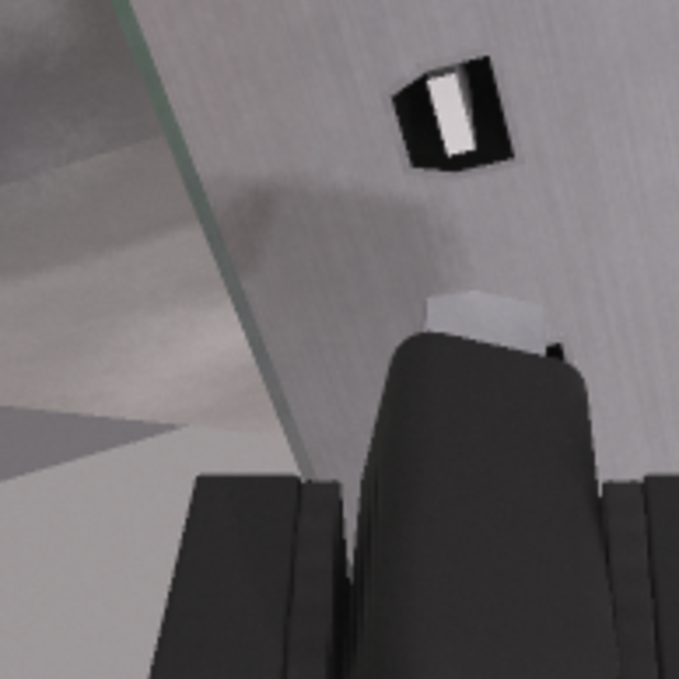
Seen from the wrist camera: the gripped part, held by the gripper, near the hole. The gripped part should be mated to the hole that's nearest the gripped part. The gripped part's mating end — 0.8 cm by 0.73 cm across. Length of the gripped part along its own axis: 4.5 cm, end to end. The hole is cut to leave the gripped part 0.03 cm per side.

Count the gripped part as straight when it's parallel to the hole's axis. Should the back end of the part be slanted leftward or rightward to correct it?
It should be slanted rightward.
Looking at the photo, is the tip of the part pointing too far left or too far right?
It's pointing too far right.
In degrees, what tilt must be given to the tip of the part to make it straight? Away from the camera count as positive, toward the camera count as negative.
-7.7°
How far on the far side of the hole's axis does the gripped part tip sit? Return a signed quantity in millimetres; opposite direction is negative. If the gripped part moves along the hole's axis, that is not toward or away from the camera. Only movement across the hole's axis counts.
+2
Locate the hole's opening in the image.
(451, 120)
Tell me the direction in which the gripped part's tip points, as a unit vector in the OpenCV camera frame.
[0.00, -0.58, 0.81]
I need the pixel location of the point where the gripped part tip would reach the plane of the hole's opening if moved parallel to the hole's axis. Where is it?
(457, 146)
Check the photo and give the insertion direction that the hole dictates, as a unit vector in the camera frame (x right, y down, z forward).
[-0.04, -0.68, 0.73]
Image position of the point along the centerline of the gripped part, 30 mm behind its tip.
(471, 611)
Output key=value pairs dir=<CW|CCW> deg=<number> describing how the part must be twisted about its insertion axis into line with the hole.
dir=CCW deg=27.9
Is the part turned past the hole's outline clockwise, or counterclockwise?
clockwise
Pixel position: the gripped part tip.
(471, 346)
